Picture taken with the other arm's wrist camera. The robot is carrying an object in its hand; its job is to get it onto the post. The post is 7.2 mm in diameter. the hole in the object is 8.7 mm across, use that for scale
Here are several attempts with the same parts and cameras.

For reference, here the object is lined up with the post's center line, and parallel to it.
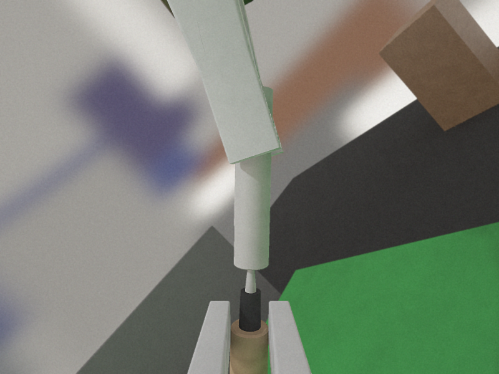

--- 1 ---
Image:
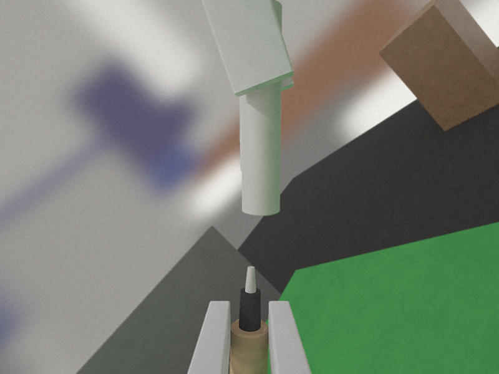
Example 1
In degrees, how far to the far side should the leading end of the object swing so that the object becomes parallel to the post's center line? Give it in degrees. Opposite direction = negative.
-7
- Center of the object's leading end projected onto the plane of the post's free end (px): [259, 274]

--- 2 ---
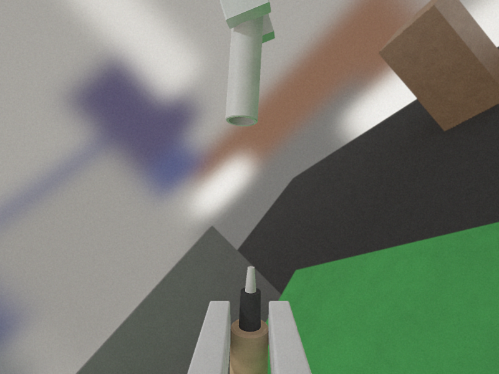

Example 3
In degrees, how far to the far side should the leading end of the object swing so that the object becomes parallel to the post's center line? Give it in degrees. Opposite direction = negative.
9
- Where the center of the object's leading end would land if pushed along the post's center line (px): [238, 258]

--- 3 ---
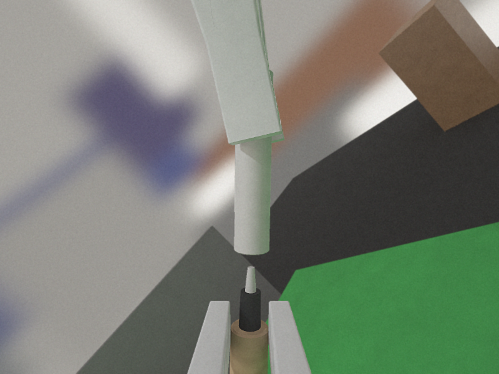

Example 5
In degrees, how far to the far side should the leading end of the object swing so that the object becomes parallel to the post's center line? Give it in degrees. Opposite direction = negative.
0
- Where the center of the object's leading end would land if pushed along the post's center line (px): [251, 268]

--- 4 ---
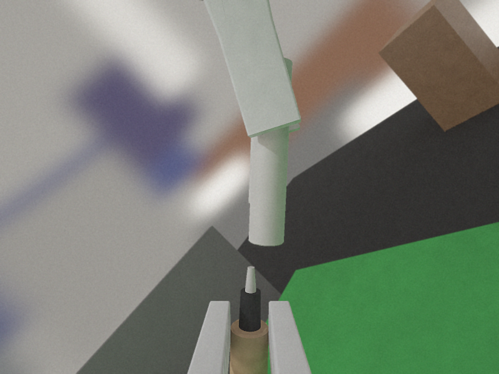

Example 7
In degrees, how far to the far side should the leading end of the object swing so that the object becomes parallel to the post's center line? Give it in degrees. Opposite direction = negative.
-1
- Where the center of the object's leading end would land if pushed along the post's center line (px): [265, 268]

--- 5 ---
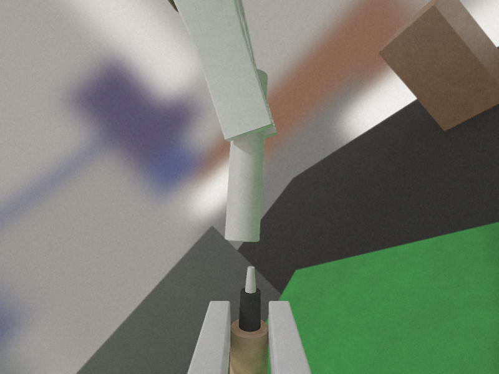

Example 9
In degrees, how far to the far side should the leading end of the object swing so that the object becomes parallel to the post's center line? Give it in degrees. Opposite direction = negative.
9
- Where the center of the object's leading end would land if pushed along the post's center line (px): [241, 266]

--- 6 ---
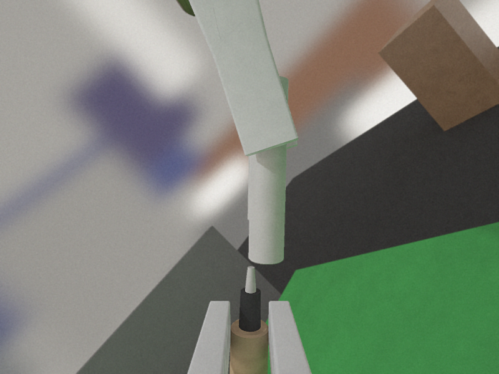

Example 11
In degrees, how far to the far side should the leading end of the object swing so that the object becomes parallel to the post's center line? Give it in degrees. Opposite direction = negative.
-2
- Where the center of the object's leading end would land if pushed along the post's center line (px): [265, 268]

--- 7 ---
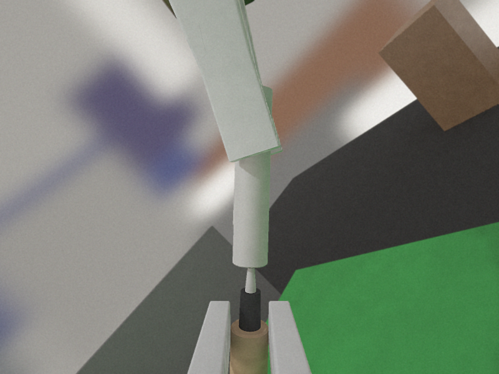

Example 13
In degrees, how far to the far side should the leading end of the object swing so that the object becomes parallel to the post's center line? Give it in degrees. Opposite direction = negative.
3
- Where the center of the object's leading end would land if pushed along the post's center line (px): [249, 267]
